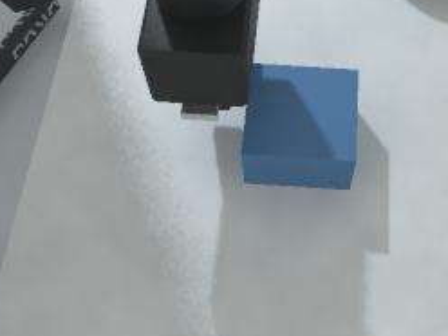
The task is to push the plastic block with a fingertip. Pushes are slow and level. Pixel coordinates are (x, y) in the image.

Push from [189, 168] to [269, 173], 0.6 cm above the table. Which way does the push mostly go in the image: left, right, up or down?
right

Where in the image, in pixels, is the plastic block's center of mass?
[300, 127]

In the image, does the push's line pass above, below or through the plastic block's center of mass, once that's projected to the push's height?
Below it

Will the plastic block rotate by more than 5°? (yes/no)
yes
